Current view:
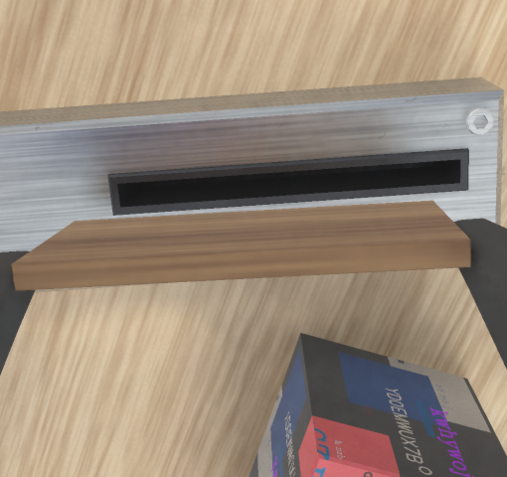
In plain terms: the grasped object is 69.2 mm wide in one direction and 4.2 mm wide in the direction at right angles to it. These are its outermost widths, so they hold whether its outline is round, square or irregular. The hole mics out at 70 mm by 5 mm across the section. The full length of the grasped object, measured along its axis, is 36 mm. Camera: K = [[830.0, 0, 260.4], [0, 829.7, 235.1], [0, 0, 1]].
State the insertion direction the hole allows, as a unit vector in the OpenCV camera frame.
[-0.02, -0.33, 0.94]

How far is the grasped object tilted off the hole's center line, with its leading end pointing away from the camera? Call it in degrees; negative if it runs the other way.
8

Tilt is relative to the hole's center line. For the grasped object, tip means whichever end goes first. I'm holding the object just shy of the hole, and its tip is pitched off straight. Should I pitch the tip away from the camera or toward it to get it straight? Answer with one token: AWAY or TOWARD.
TOWARD

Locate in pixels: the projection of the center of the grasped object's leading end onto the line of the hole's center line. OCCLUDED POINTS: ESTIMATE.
(292, 199)

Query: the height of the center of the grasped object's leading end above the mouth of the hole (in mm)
11 mm

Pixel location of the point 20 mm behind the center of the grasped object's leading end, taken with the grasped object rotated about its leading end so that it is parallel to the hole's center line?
(253, 258)

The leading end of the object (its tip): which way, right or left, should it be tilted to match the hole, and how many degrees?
Left, 3°

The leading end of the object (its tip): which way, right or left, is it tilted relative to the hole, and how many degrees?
Right, 3°

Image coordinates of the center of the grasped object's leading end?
(252, 221)

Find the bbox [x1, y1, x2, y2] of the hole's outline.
[117, 159, 460, 207]

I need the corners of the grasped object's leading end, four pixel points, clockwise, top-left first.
(74, 220), (432, 200), (433, 221), (77, 241)

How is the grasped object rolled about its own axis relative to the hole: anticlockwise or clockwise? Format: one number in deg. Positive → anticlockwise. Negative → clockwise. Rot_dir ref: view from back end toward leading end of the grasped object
0

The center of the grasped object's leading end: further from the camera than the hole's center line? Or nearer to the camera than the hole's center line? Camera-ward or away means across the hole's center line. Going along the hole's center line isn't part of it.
Further

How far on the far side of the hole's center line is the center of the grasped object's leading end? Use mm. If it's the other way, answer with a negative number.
4
